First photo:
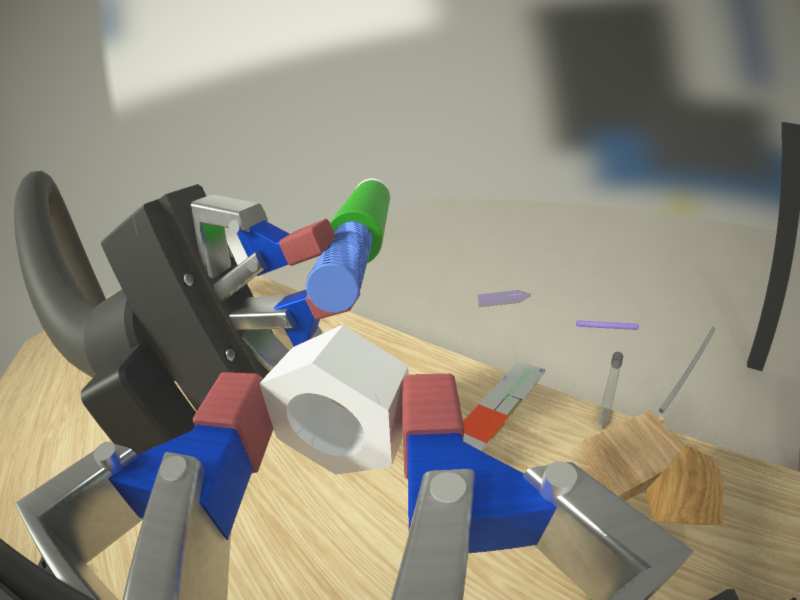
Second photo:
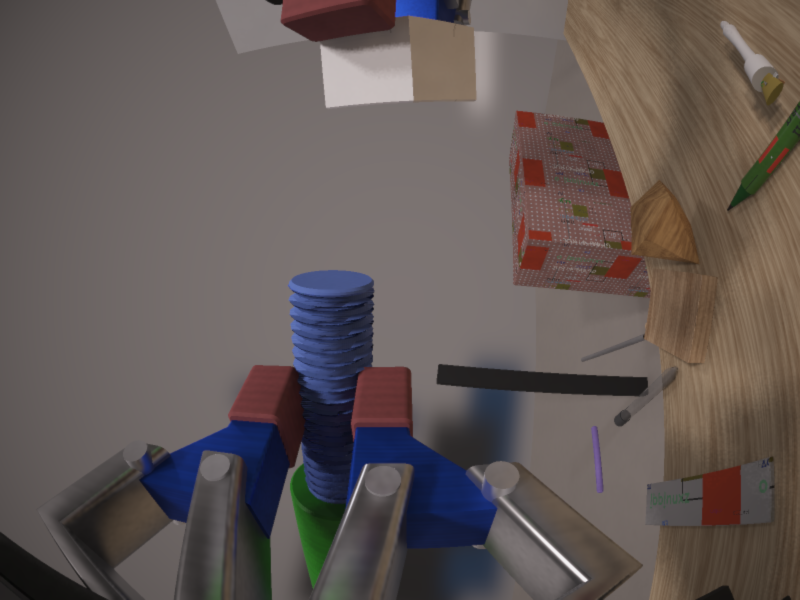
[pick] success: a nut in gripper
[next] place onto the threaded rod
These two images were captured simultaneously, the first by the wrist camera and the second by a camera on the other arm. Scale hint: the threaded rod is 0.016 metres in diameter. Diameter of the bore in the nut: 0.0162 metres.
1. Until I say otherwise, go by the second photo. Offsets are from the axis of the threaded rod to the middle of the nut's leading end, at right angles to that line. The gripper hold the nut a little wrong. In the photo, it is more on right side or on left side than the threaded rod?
Right side

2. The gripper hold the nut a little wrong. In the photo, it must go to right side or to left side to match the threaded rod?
Left side

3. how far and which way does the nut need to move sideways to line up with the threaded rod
11 mm left

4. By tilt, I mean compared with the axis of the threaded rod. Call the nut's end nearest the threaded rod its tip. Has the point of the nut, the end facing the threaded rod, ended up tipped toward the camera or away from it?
Away from it

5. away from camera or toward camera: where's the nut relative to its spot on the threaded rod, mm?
away from camera, 5 mm

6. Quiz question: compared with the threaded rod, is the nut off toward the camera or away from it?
Away from it

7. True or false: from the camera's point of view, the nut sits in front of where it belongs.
False

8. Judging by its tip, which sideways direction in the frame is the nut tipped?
Right

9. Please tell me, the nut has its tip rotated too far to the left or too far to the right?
Too far to the right.
